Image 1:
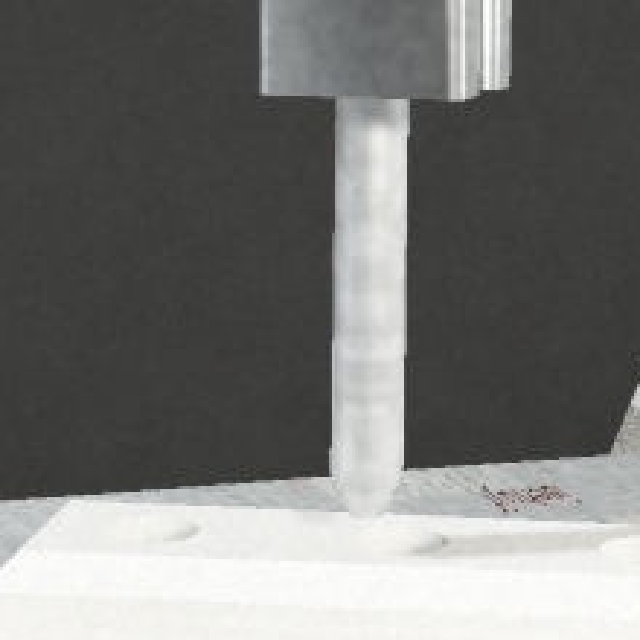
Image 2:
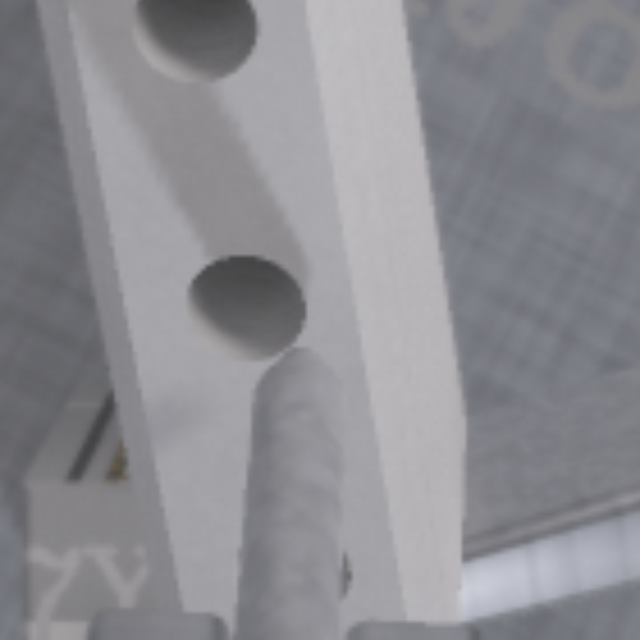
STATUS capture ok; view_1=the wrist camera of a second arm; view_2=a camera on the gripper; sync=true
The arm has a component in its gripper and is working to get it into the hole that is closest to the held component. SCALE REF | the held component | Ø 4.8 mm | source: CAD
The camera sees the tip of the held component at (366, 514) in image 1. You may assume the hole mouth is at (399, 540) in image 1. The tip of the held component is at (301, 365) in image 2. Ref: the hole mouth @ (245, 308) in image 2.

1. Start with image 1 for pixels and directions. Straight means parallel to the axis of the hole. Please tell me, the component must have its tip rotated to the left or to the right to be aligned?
To the left.

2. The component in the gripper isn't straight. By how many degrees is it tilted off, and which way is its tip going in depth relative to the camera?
3°, tip away from the camera

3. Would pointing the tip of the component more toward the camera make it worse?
No

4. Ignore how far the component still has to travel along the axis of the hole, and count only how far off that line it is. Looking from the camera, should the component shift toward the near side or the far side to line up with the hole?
Far side

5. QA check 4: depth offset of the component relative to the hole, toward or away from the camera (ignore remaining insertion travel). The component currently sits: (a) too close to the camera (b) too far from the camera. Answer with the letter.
a
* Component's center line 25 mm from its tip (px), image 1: (371, 132)
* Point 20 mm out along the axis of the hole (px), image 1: (412, 240)
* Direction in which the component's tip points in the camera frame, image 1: [-0.01, 1.00, 0.00]
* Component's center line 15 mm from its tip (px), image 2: (290, 561)
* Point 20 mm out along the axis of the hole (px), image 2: (200, 559)
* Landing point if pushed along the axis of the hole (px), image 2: (304, 338)
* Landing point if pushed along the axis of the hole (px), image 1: (364, 551)
